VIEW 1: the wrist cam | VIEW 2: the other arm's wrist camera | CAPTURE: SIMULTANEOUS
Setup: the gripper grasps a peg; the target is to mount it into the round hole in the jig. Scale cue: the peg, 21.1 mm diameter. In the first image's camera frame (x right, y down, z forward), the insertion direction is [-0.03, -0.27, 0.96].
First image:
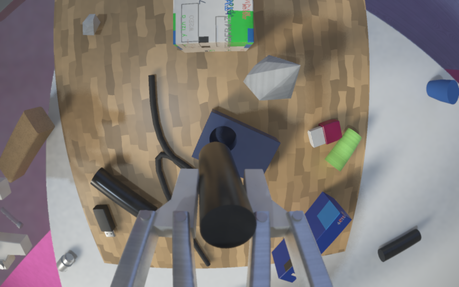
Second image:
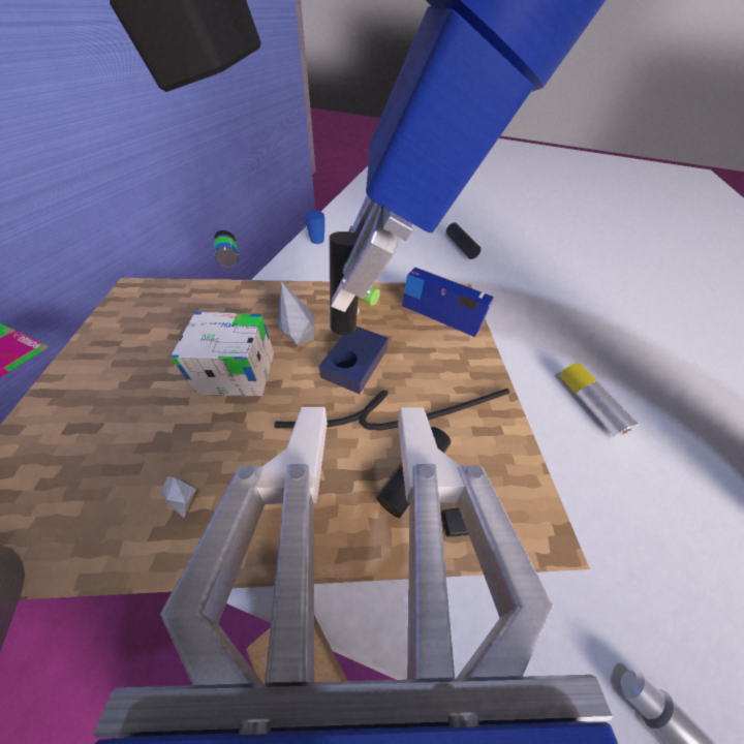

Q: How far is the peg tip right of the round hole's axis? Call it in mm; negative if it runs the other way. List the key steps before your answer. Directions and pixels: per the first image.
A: Leading end at [215, 157], round hole at [223, 139]
Gap along the axis ≈ 45.3 mm
Pushed straight in, it lands at [216, 139]
Its miss has a component of 6.3 px left
Scale that way ≈ 1.22 px/mm
Offset = 6.3 / 1.22 = 5.2 mm
Answer: -5.2

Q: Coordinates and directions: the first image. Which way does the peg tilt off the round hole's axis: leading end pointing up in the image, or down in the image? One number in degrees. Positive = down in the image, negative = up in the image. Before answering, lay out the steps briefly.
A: Leading end at [215, 157]
50 mm back along its center line: [223, 200]
If it were straight, that would be at [212, 196]
The difference has a component of 4.7 px down in the image
At about 1.99 px/mm, that's 4.7 / 1.99 = 2.4 mm
Its rear end leans asin(2.4 / 50) = 3° that way, so its leading end points up in the image
Answer: -3

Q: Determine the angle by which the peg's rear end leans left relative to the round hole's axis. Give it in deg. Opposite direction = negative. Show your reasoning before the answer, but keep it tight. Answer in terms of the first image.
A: Leading end at [215, 157]
50 mm back along its center line: [223, 200]
If it were straight, that would be at [212, 196]
The difference has a component of 10.7 px right
At about 2.3 px/mm, that's 10.7 / 2.3 = 4.7 mm
Its rear end leans asin(4.7 / 50) = 5° that way, so its leading end points left
Answer: -5
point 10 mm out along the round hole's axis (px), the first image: [223, 142]
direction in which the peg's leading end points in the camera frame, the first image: [-0.12, -0.32, 0.94]
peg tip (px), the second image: [343, 326]
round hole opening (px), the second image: [345, 359]
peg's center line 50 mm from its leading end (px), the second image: [345, 267]
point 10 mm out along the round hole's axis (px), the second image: [344, 351]
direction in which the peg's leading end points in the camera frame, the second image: [-0.10, 0.69, 0.72]
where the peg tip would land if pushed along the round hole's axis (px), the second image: [344, 363]
